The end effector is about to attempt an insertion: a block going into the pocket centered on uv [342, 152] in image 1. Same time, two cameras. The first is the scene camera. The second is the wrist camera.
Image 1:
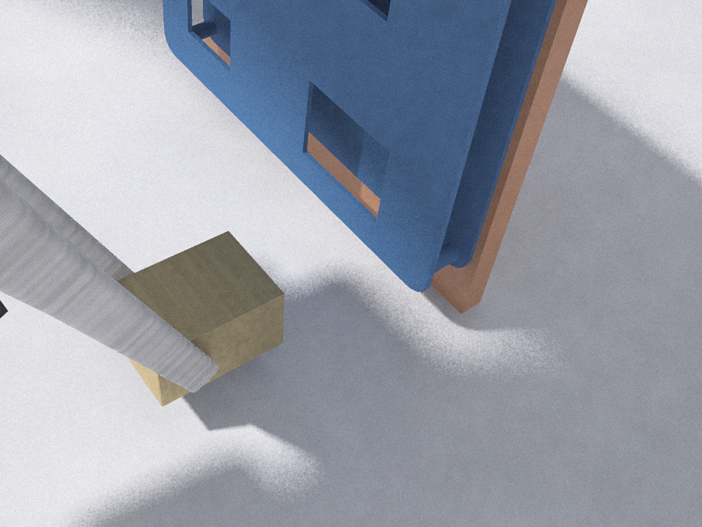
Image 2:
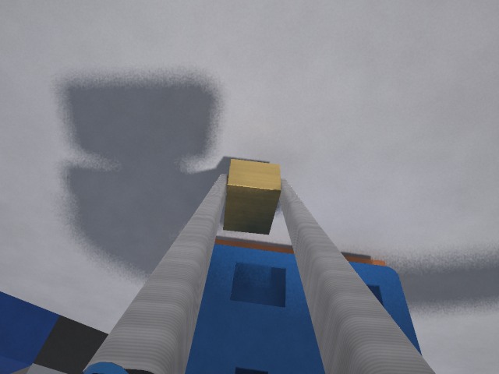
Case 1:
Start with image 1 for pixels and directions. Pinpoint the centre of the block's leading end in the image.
(256, 286)
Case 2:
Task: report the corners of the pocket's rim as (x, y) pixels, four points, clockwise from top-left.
(309, 80), (389, 152), (375, 223), (302, 152)
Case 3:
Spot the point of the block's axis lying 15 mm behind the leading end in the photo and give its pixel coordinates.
(203, 312)
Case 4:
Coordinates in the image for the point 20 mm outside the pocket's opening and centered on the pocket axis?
(280, 183)
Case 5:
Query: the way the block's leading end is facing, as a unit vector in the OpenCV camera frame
[0.80, -0.40, 0.45]
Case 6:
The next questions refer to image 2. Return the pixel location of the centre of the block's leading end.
(246, 219)
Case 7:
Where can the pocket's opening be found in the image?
(259, 283)
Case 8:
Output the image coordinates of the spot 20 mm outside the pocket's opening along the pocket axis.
(262, 264)
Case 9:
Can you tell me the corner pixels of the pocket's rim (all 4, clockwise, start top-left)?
(236, 261), (286, 267), (285, 307), (229, 300)
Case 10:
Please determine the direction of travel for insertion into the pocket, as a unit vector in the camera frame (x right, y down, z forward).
[-0.08, 0.72, 0.69]
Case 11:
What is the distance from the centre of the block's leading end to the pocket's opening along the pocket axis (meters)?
0.035
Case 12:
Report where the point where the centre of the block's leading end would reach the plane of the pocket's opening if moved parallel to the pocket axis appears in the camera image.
(242, 254)
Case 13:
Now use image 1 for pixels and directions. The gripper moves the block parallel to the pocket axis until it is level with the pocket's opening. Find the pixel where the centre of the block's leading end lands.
(364, 227)
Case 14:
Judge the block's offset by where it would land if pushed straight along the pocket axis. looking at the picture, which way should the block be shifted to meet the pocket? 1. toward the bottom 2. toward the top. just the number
2
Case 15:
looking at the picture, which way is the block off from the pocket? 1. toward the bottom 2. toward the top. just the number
1
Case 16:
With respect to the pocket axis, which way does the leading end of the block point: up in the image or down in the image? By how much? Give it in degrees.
2 deg down
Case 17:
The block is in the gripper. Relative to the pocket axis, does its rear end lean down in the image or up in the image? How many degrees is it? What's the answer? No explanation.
2 deg up
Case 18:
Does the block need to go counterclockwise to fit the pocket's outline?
No
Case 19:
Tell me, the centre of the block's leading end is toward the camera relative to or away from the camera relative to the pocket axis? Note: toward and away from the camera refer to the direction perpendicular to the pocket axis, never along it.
Away
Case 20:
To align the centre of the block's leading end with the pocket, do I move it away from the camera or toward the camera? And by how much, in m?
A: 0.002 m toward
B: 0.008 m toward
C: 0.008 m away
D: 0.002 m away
B
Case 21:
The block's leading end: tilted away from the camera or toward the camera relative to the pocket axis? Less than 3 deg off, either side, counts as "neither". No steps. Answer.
neither
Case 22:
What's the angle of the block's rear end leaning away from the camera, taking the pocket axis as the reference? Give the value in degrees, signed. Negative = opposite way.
1
